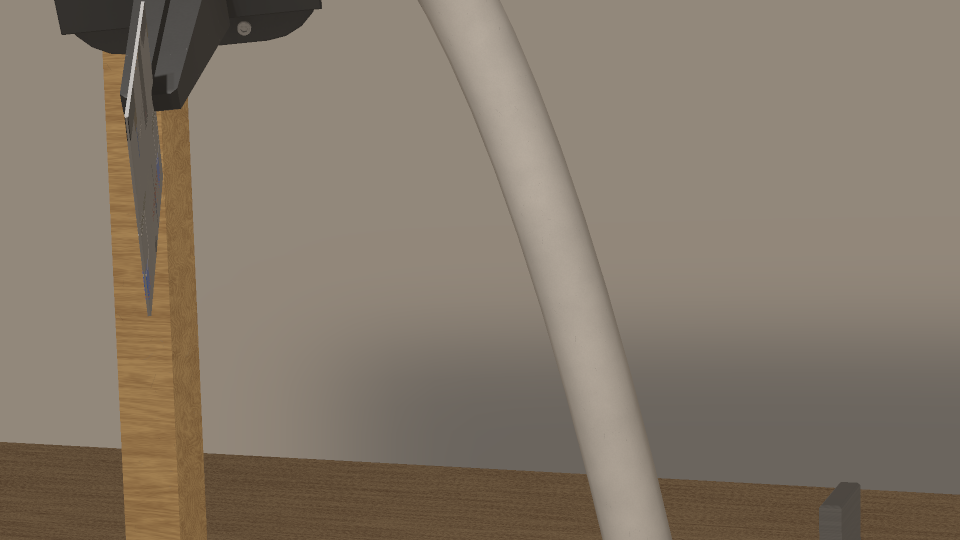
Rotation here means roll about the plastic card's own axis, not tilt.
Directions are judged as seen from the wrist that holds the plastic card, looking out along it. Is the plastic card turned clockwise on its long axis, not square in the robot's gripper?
No

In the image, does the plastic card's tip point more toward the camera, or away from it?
Toward
